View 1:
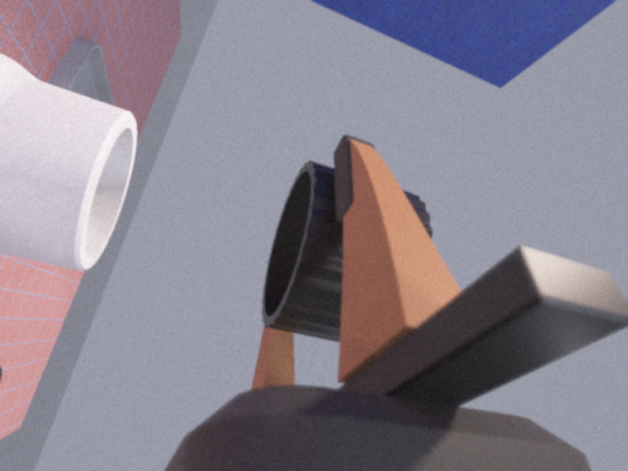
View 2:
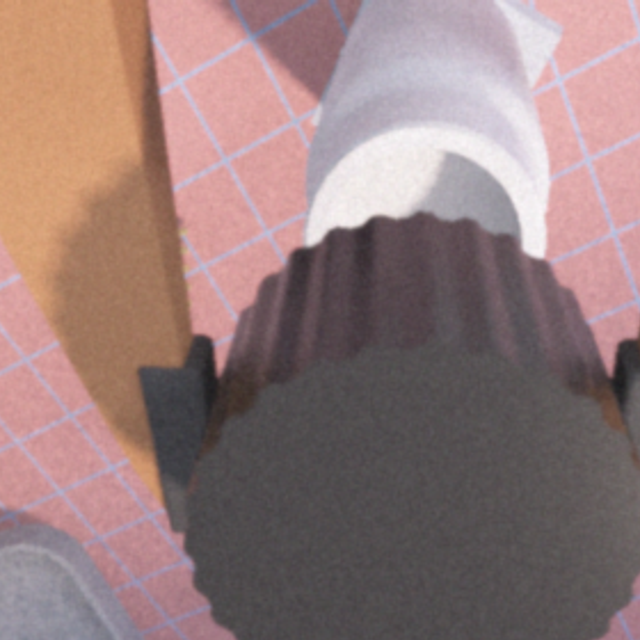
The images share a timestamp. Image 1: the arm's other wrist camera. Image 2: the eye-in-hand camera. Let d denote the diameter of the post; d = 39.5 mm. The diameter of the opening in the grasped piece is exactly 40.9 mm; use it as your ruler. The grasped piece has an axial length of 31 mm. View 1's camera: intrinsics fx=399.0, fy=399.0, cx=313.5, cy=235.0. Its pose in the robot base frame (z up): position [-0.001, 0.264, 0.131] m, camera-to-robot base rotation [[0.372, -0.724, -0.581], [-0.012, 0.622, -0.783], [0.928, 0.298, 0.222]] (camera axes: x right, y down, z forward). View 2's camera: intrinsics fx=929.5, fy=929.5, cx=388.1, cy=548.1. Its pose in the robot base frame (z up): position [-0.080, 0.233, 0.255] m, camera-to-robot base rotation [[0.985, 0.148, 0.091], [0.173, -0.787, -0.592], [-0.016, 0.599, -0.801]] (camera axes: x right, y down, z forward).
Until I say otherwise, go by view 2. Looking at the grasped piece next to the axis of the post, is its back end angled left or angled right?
right
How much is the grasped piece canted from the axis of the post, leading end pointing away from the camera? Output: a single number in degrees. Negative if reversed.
1
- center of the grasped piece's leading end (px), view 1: (285, 242)
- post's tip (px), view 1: (111, 192)
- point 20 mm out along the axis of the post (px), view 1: (194, 216)
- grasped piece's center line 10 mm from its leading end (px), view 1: (319, 251)
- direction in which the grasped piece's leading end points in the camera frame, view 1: [-0.94, -0.25, -0.24]
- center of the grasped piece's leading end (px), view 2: (411, 396)
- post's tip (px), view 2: (423, 250)
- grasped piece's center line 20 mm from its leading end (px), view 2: (414, 489)
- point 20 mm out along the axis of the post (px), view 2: (420, 305)
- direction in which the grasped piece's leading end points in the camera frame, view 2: [0.00, -0.63, 0.77]
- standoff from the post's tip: 45 mm
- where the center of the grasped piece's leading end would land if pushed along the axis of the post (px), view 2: (419, 251)
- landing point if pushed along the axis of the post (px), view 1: (111, 193)
